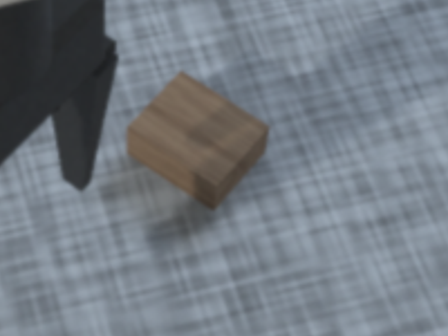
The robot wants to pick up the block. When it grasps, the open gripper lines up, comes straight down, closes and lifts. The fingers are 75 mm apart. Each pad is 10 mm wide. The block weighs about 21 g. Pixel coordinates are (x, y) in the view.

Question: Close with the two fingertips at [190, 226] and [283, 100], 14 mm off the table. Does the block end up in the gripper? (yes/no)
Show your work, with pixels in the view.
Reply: Way in: clear.
The fingers overlap it by 6 mm from their tips.
Width at the pads: 37 mm
Once gripped, the pads press on it head-on.
Weight: about 21 g
Center of mass: [197, 139], 21 mm horizontally from the middle of where it's gripped
The pads can hold that.
Answer: yes
